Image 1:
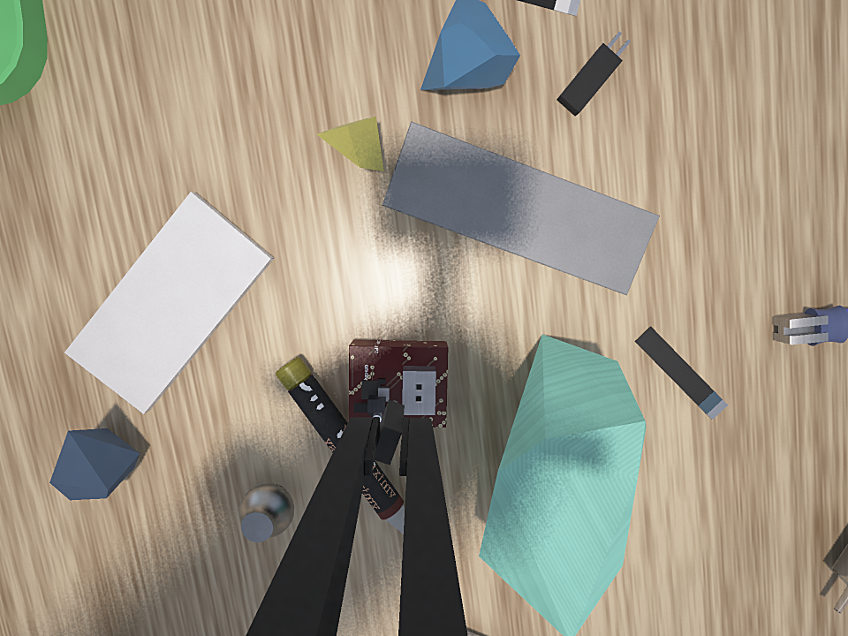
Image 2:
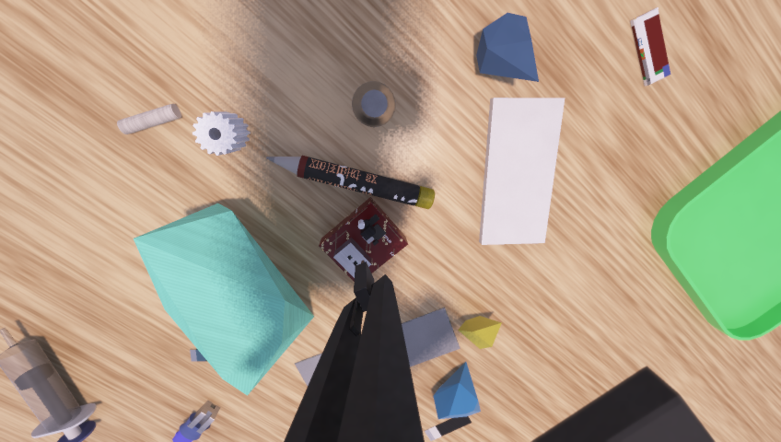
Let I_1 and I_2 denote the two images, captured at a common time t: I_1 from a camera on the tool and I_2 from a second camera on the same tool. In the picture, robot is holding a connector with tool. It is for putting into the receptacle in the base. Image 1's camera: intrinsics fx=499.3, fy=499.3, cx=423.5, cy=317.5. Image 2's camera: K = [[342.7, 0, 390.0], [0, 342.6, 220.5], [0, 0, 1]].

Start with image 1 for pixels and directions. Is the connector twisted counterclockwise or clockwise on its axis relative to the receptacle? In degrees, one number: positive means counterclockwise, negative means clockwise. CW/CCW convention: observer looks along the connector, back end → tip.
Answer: -19

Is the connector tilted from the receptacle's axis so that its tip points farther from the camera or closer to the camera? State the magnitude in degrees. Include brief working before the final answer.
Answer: Tip at [392, 408]
30 mm back along its center line: [387, 438]
If it were straight, that would be at [387, 438]
The difference has a component of 0.0 px farther from the camera
At about 3.03 px/mm, that's 0.0 / 3.03 = 0.0 mm
Its back end leans asin(0.0 / 30) = 0° that way
Final answer: 0 degrees

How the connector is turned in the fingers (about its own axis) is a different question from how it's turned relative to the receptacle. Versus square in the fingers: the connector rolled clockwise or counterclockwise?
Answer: clockwise

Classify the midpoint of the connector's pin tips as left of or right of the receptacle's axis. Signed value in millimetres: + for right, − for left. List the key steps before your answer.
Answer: Tip at [392, 408], receptacle at [419, 393]
Gap along the axis ≈ 21.4 mm
Pushed straight in, it lands at [395, 392]
Its miss has a component of 23.6 px left
Scale that way ≈ 2.39 px/mm
Offset = 23.6 / 2.39 = 9.9 mm
Final answer: -9.9
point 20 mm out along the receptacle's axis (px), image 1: [419, 408]
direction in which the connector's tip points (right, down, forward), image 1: [-0.01, -0.13, 0.99]
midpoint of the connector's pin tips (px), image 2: [364, 265]
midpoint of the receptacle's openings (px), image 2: [352, 260]
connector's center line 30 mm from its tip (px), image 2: [364, 292]
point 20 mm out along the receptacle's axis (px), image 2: [351, 275]
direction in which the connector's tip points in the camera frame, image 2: [-0.07, -0.29, 0.95]
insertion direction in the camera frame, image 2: [-0.07, -0.29, 0.95]
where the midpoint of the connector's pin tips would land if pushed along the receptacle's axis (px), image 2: [364, 250]
